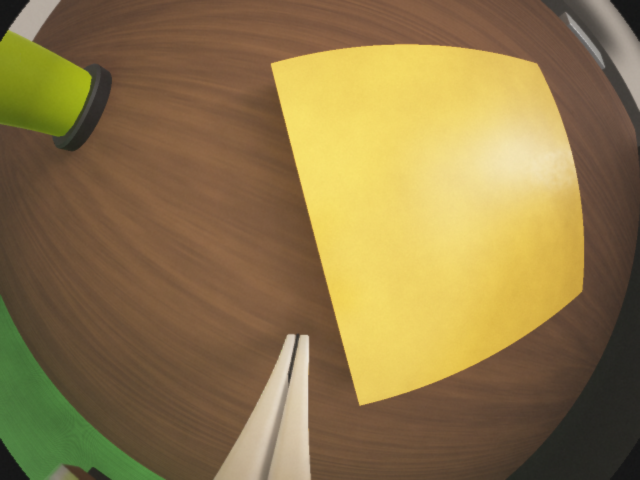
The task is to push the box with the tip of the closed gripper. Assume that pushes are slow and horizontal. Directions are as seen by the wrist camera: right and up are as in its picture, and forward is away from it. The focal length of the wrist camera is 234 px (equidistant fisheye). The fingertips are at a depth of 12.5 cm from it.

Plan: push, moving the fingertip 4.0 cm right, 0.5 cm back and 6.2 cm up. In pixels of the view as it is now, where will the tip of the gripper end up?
(372, 236)

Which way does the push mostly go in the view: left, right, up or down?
up

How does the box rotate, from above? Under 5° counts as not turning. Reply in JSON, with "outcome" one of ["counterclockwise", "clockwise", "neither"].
{"outcome": "clockwise"}

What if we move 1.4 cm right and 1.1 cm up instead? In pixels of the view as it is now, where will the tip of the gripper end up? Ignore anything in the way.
(322, 328)

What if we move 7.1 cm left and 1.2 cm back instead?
(179, 340)
